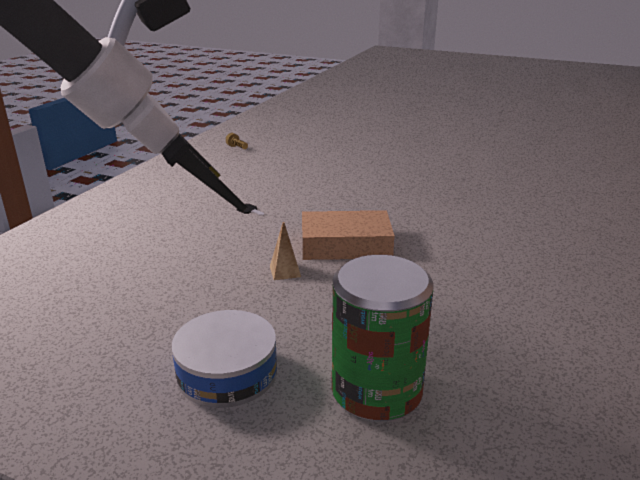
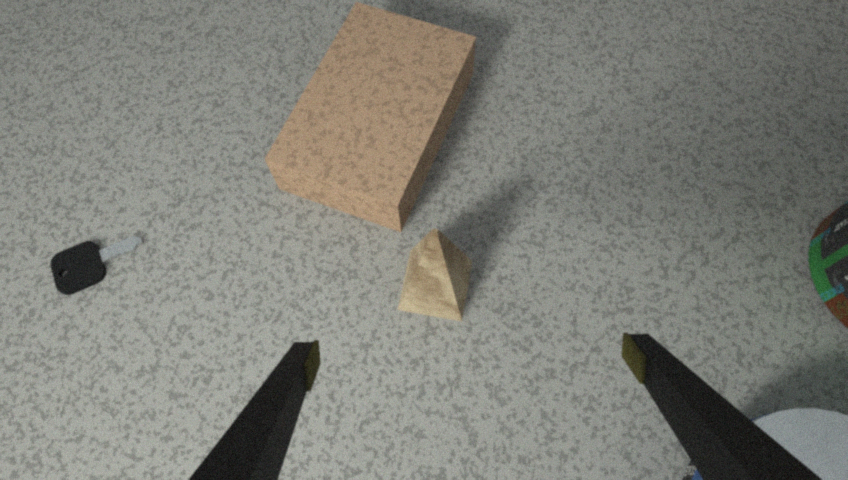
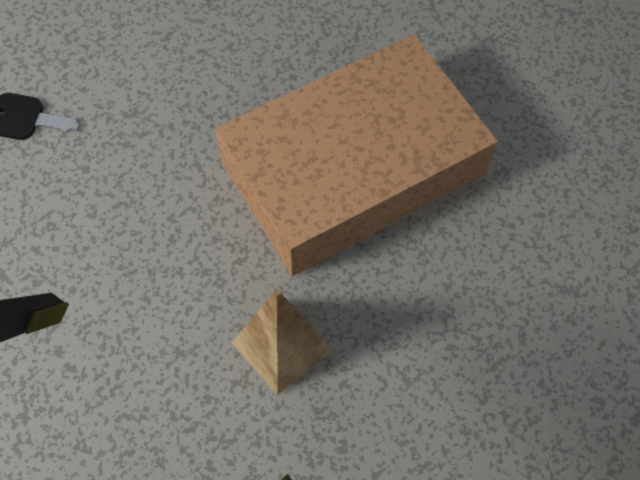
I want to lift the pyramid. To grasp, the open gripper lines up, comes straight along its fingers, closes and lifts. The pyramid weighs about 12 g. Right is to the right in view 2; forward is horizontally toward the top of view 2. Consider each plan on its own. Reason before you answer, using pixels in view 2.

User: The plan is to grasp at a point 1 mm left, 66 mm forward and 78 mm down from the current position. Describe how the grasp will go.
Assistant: Open fingertips: [359, 243] and [547, 238]
Their height above the table: 30 mm
Way in: clear.
The fingers overlap it by 24 mm from their tips.
Width at the pads: 16 mm
Once gripped, the pads press on it about 25° from head-on.
Weight: about 12 g
Center of mass: [435, 272]
The pads can hold that.
Answer: It's held firmly, and lifts cleanly.

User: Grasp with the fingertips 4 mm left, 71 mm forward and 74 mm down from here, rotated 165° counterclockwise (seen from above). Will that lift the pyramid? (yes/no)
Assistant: Open fingertips: [357, 205] and [541, 245]
Their height above the table: 35 mm
Way in: clear.
Between the pads: nothing. They close 7 mm short of it.
Answer: no

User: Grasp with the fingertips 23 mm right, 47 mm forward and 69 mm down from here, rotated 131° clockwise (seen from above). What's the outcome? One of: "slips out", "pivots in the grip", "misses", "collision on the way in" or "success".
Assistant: Open fingertips: [452, 348] and [571, 204]
Their height above the table: 40 mm
Way in: clear.
Between the pads: nothing. They close 6 mm to the side of it.
Answer: misses

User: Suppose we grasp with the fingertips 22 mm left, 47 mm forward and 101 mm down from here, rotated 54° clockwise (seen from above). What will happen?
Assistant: Open fingertips: [355, 236] and [462, 370]
Their height above the table: 8 mm
Way in: clear.
The fingers overlap it by 4 mm from their tips.
They only catch its edge, so the first finger pushes it aside.
Answer: A finger catches its edge, and pushes it aside.
